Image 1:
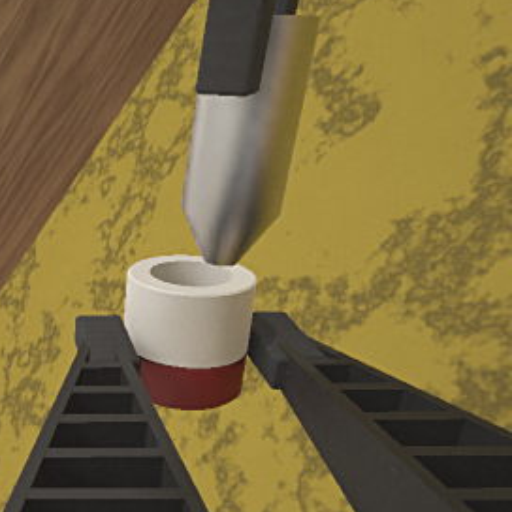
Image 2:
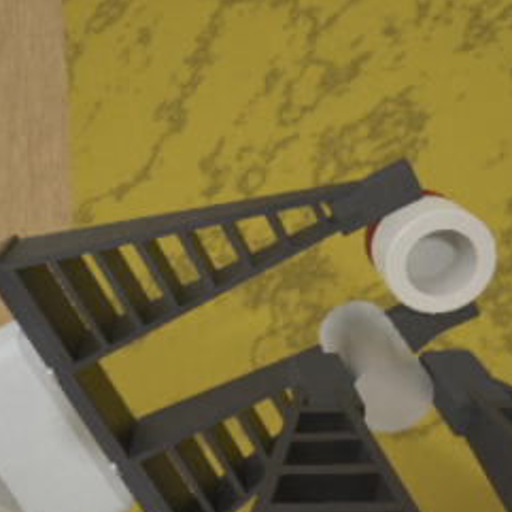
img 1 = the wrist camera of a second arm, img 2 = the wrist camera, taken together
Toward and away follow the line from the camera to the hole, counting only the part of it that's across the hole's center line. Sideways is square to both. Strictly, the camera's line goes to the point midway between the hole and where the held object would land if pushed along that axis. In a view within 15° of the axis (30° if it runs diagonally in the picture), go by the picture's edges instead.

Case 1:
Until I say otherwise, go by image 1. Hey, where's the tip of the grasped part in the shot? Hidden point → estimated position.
(219, 261)
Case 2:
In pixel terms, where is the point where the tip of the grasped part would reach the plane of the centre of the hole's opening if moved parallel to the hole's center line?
(212, 320)
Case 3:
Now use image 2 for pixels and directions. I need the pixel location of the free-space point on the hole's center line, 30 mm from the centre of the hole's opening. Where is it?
(485, 305)
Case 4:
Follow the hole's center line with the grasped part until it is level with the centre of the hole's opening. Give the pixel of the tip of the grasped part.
(336, 301)
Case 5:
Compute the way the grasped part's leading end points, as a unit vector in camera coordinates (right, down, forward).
[0.04, -0.41, 0.91]
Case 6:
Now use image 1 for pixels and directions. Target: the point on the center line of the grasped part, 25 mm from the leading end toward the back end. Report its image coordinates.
(246, 110)
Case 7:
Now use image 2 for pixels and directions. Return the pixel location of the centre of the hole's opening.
(441, 263)
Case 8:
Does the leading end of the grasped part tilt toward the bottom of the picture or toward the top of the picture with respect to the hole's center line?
Up
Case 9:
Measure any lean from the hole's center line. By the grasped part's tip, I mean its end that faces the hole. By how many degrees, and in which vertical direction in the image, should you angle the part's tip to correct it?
3° down
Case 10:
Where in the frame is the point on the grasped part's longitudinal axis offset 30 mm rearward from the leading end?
(379, 375)
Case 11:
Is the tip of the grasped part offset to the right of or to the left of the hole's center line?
Left
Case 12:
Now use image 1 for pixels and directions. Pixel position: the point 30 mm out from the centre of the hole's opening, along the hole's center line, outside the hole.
(205, 126)
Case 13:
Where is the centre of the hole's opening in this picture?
(190, 273)
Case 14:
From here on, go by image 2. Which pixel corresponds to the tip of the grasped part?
(345, 316)
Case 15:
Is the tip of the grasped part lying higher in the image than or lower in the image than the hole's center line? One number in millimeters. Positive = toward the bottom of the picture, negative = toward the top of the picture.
10.3
